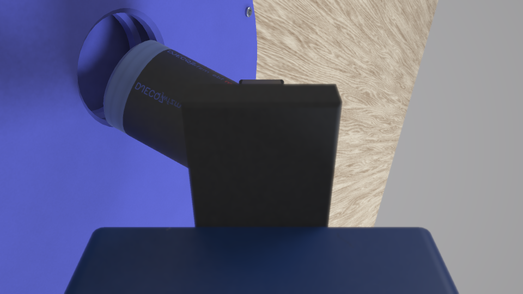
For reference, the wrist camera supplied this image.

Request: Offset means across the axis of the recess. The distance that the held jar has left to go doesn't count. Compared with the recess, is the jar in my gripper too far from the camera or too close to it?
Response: It's too close to the camera.

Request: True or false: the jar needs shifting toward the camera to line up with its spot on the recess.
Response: False

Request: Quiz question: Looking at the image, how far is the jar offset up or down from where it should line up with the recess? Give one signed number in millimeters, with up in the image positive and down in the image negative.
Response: -4.3 mm

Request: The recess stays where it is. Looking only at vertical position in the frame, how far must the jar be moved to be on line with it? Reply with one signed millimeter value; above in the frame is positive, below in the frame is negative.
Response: +4.3 mm

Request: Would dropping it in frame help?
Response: No

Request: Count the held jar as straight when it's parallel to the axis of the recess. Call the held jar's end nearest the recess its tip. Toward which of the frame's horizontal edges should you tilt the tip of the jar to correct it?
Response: Toward the bottom edge

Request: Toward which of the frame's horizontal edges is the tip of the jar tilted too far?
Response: Toward the top edge

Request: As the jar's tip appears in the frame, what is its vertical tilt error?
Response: Tip tilted up

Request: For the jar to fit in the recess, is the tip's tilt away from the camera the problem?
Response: No

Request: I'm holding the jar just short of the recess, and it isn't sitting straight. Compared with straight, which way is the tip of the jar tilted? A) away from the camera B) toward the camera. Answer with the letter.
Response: B
